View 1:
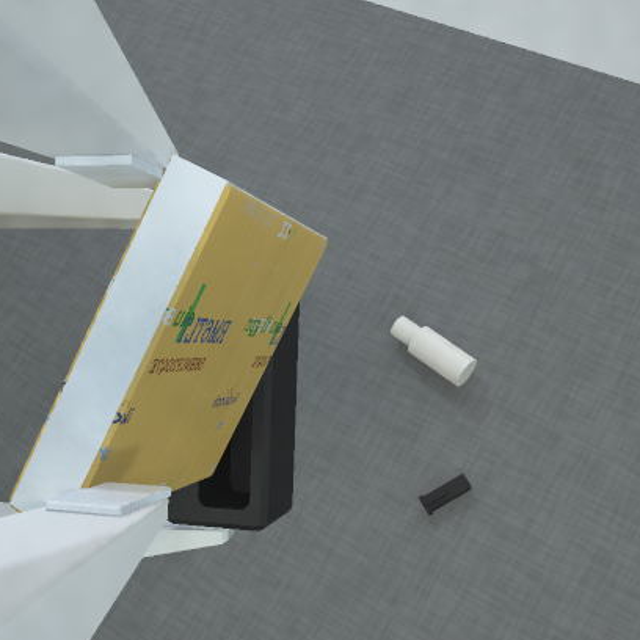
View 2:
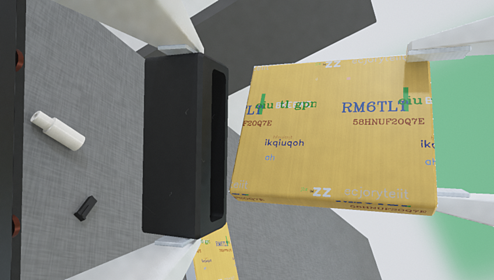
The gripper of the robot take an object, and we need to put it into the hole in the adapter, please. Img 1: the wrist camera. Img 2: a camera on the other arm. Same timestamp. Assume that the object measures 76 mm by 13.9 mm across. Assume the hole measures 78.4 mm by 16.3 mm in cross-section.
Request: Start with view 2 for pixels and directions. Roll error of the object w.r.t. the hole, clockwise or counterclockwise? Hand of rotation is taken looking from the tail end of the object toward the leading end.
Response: Clockwise
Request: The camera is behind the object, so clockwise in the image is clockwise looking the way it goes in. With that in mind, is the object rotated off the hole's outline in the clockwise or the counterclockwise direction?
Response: It's rotated off in the clockwise direction.
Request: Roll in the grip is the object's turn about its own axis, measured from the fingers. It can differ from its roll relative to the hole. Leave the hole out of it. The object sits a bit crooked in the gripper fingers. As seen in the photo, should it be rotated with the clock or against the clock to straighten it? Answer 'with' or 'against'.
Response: against
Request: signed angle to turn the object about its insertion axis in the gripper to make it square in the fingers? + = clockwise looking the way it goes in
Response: -25.3°
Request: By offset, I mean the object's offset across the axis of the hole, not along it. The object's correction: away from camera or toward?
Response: Toward the camera.
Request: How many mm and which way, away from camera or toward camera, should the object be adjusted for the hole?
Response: 10.1 mm toward the camera.
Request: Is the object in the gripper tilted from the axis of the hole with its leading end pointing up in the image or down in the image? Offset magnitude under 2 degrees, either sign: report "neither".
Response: neither
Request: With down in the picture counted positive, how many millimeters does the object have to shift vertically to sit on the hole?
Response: 8.4 mm
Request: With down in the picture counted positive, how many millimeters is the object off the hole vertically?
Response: -8.4 mm
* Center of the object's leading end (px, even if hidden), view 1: (248, 350)
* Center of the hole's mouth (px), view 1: (227, 378)
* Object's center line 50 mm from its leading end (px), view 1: (186, 350)
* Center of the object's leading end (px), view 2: (246, 129)
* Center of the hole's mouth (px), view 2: (218, 145)
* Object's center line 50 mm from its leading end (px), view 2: (341, 129)
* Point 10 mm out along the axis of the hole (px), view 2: (235, 145)
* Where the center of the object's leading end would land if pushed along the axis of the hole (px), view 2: (226, 130)
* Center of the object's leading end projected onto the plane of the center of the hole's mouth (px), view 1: (260, 350)
